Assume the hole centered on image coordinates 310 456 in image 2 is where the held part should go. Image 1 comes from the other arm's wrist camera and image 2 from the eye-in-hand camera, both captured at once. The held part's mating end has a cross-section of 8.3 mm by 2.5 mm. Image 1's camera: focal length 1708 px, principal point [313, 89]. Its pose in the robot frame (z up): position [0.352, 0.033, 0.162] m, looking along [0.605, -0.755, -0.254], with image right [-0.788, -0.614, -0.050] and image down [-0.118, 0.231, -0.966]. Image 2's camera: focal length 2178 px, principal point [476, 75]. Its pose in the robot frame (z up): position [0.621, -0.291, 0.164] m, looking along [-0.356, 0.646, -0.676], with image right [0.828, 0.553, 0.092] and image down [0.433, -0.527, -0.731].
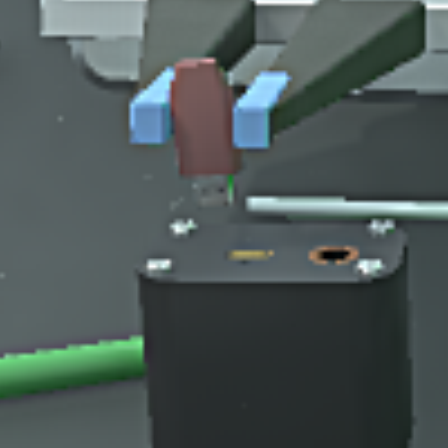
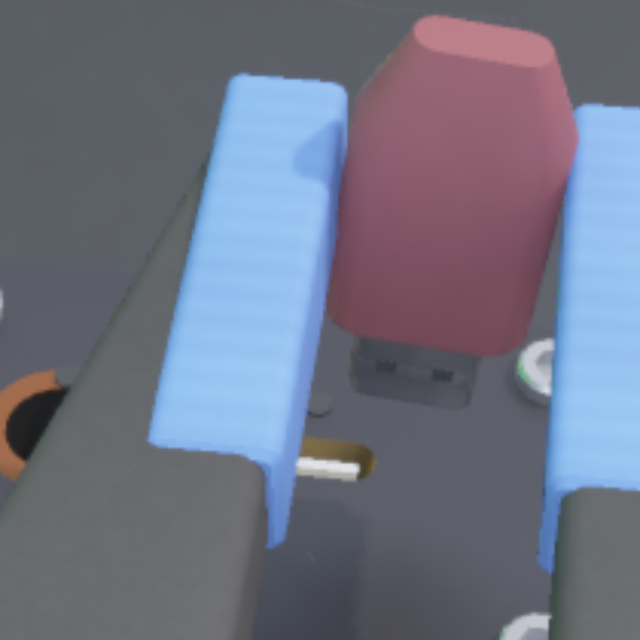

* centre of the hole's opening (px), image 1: [248, 254]
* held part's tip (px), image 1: [216, 204]
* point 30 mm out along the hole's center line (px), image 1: [239, 112]
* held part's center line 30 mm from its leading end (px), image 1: [195, 63]
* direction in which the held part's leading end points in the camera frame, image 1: [0.12, 0.96, 0.27]
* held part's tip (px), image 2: [408, 390]
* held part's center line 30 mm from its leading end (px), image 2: [483, 44]
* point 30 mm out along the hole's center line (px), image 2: [330, 147]
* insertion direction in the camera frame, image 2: [-0.09, 0.73, 0.68]
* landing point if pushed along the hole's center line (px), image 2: [398, 485]
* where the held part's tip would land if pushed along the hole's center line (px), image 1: [219, 251]

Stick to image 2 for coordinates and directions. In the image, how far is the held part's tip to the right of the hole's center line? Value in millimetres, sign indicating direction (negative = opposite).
6.2

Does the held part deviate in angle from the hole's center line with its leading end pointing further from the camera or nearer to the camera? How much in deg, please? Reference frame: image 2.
nearer, 1°

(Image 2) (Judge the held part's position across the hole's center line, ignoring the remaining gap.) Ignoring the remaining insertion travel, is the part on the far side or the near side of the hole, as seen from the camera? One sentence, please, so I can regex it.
It is on the near side.

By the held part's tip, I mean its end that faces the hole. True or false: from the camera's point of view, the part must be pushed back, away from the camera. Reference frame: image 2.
True
